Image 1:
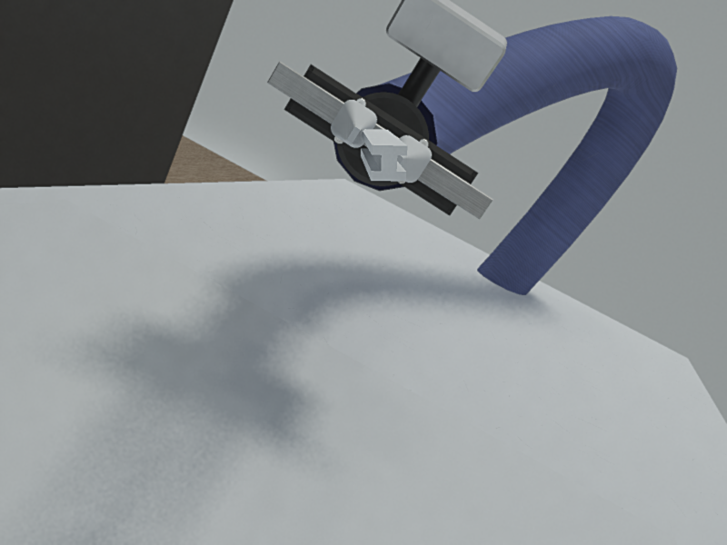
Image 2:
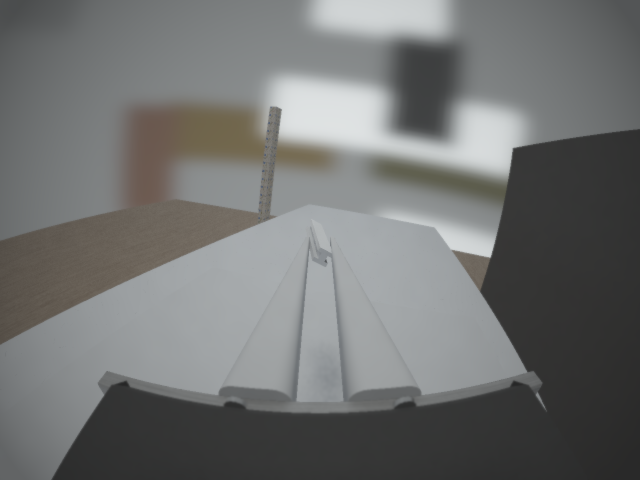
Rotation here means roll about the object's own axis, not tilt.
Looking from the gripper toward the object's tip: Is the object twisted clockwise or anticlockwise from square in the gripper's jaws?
Clockwise
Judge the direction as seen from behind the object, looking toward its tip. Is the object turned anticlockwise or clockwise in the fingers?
Clockwise
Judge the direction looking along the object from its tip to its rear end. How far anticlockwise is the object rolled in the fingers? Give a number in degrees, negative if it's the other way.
31
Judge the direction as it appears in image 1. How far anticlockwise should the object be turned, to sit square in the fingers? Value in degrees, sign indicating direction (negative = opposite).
-31
